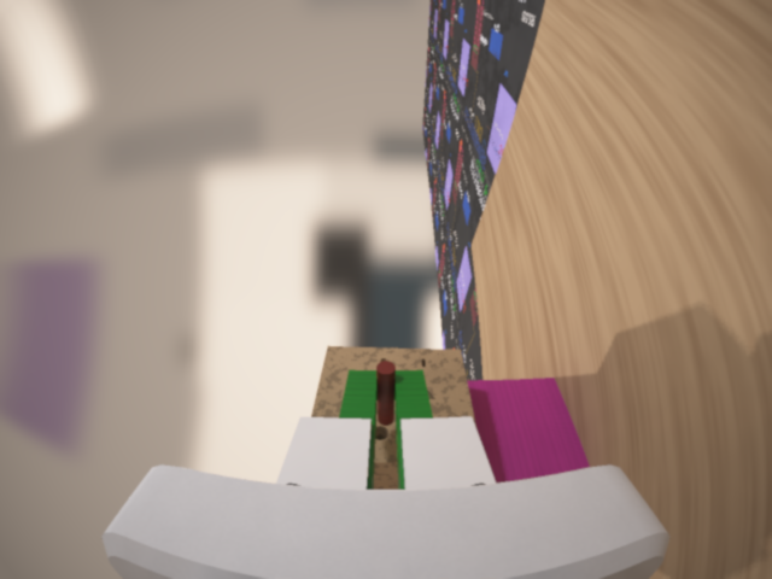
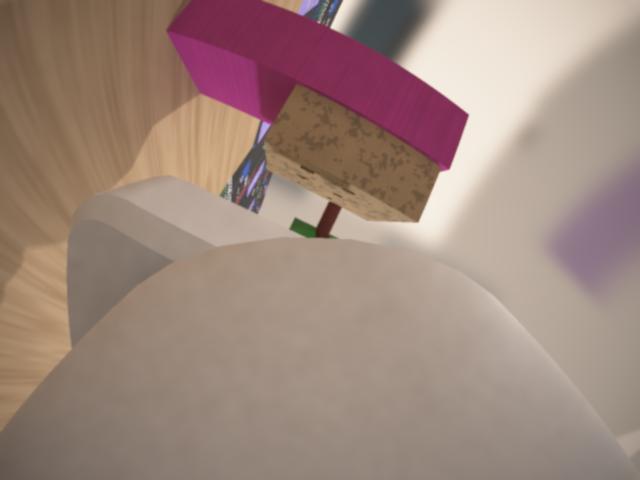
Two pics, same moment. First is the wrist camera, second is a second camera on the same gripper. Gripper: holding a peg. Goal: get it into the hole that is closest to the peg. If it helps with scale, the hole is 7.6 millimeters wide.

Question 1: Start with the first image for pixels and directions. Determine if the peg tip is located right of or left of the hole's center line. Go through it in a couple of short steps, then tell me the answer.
Tip at (385, 419), hole at (380, 433)
Gap along the axis ≈ 8.1 mm
Pushed straight in, it lands at (385, 429)
Its miss has a component of 5.6 px right
Scale that way ≈ 2.29 px/mm
Offset = 5.6 / 2.29 = 2.4 mm
Answer: Right
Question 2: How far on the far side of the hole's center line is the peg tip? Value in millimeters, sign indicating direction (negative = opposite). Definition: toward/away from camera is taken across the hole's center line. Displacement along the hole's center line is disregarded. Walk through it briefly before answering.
The first image: tip at (385, 419), hole at (380, 433)
The second image: tip at (335, 204), hole at (348, 191)
Let g be the gap along the axis, d the offset away from the first image's camera, and s the offset to the right in the first image
s ≈ 2.4 mm
In the first image it looks 5.9 mm out along the axis: 0.56 g + 0.83 d - 0.01 s = 5.9
In the second image it looks 8.2 mm out along the axis: 0.98 g + 0.2 d - 0.03 s = 8.2
Solving: g = 8.1 mm, d = 1.7 mm
Answer: 1.7
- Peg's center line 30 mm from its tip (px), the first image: (385, 370)
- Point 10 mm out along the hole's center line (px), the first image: (380, 419)
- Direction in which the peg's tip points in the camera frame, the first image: [0.00, 0.85, 0.53]
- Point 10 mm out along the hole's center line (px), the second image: (338, 210)
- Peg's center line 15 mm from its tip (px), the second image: (321, 233)
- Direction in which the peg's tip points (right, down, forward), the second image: [0.43, -0.90, 0.00]
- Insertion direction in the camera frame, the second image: [0.44, -0.90, 0.00]
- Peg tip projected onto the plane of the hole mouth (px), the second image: (342, 189)
